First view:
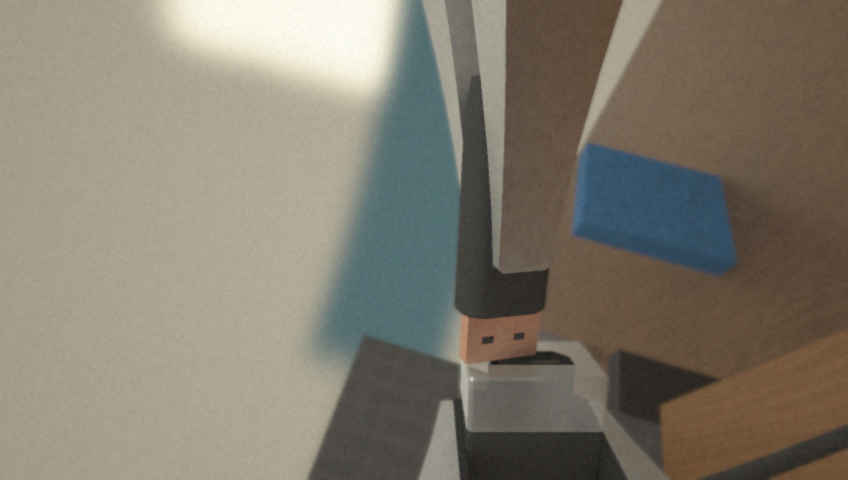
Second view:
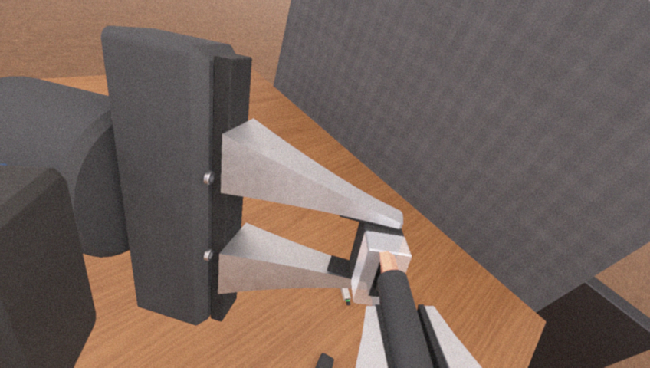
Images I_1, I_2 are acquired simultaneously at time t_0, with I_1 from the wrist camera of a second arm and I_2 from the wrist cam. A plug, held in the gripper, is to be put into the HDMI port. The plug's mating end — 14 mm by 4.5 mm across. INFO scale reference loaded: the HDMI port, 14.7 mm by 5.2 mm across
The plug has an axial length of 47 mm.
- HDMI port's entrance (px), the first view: [529, 357]
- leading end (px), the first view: [495, 354]
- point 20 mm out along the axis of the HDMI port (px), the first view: [536, 250]
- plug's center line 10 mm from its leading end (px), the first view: [500, 302]
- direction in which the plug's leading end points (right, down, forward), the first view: [-0.04, 0.97, 0.23]
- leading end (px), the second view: [388, 267]
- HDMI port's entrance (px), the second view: [381, 280]
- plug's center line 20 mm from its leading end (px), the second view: [399, 321]
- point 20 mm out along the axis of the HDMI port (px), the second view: [392, 333]
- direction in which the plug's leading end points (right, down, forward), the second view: [0.02, -0.48, 0.87]
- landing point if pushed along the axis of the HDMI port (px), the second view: [387, 266]
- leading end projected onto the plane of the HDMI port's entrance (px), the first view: [495, 356]

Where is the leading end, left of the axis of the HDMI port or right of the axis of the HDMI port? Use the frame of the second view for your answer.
right

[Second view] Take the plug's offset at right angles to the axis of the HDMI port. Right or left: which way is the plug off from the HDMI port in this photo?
It's off to the right.

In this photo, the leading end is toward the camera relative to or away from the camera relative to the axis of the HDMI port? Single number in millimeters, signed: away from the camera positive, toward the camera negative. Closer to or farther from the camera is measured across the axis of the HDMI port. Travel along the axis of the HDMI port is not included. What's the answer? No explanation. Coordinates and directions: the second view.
-5

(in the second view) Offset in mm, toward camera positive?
5 mm

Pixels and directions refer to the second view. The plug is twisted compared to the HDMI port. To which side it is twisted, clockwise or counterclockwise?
Counterclockwise

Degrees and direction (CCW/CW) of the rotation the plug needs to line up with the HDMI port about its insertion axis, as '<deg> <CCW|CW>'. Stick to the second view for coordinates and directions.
18 CW

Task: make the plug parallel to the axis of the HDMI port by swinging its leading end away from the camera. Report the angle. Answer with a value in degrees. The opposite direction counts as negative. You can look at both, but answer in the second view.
+2

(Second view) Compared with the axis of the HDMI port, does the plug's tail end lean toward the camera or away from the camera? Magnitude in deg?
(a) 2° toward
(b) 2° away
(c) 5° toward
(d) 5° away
b

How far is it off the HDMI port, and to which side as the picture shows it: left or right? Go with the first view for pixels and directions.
6 mm to the left
